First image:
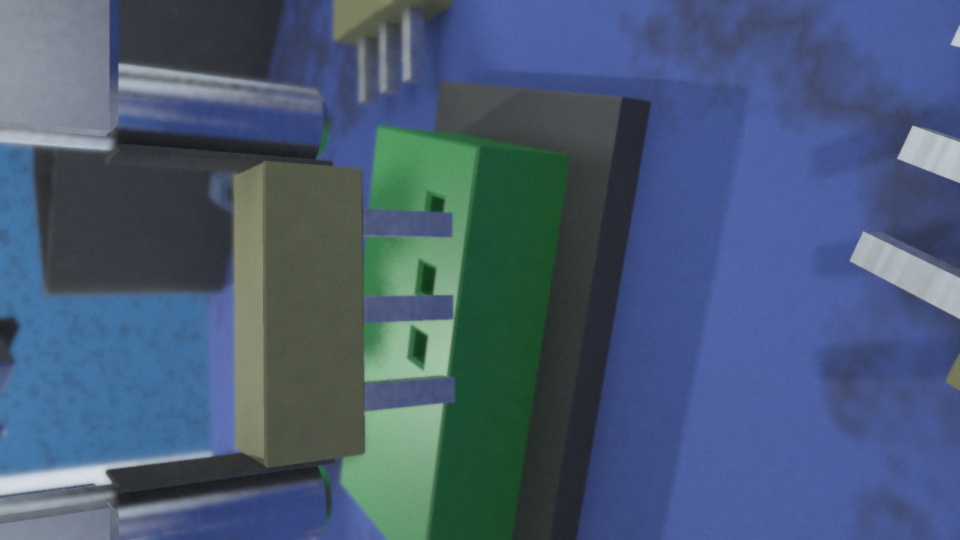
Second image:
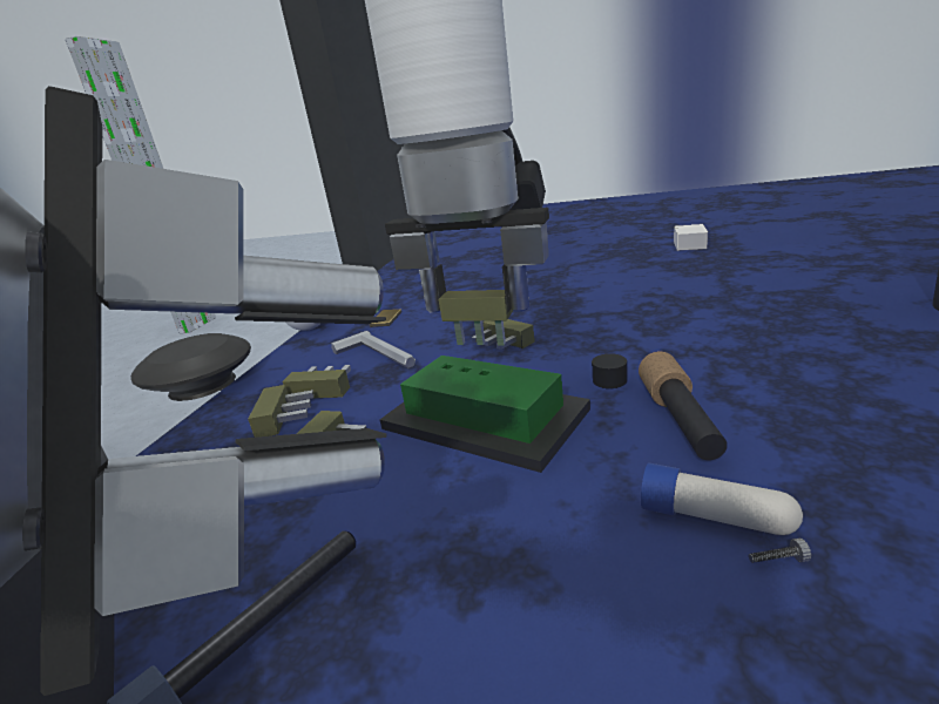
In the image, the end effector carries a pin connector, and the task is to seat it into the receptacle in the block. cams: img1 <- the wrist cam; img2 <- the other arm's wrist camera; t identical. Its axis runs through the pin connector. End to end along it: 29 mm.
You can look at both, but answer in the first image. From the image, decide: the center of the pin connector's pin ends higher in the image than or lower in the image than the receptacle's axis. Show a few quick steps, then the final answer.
Leading end at (447, 307), receptacle at (425, 280)
Gap along the axis ≈ 6.6 mm
Pushed straight in, it lands at (484, 305)
Its miss has a component of 26.0 px down in the image
Scale that way ≈ 6.17 px/mm
Offset = 26.0 / 6.17 = 4.2 mm
Answer: lower
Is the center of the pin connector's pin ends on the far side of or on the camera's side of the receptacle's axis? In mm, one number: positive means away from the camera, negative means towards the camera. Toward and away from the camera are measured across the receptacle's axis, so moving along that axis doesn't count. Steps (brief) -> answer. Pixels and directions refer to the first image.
The first image: leading end at (447, 307), receptacle at (425, 280)
The second image: leading end at (481, 343), receptacle at (465, 368)
Let g be the gap along the axis, d the offset away from the first image's camera, and s the offset downward in the first image
s ≈ 4.2 mm
In the first image it looks -3.2 mm out along the axis: 0.88 g + 0.48 d - 0.01 s = -3.2
In the second image it looks 12.6 mm out along the axis: 0.9 g - 0.4 d - 0.16 s = 12.6
Solving: g = 6.5 mm, d = -18.5 mm
Answer: -18.5
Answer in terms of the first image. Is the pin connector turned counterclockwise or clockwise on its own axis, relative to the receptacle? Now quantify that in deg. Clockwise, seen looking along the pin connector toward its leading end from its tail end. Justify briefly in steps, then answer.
Across its leading end, its midline runs from (446, 213) to (448, 400)
Matched to the receptacle, that would run from (458, 215) to (436, 394)
So it's rolled about 15° counterclockwise
Answer: counterclockwise, 15 degrees
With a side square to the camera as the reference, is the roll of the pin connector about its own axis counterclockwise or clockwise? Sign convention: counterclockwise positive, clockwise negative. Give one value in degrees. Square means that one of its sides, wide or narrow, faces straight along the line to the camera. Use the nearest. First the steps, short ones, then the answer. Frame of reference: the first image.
Across its leading end, its midline runs from (446, 213) to (448, 400)
Square to the camera, that would run from (444, 214) to (449, 401)
So it's rolled about 2° clockwise
Answer: -2
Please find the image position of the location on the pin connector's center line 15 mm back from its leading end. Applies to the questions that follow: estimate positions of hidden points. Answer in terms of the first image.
(352, 309)
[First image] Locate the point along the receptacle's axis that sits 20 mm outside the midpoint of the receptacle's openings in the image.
(314, 281)
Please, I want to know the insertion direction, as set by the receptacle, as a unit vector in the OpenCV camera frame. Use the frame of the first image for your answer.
[0.84, 0.00, 0.54]
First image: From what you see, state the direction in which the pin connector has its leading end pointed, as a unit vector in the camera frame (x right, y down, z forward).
[0.84, 0.00, 0.54]
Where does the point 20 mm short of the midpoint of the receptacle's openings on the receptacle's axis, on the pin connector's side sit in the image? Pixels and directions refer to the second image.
(460, 334)
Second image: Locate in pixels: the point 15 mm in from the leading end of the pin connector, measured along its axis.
(477, 318)
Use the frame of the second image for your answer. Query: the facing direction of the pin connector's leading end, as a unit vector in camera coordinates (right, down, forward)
[0.12, 0.91, 0.40]
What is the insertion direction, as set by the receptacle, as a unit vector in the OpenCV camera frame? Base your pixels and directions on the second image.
[0.12, 0.91, 0.40]
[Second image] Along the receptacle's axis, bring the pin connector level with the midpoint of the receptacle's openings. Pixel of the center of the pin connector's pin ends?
(482, 354)
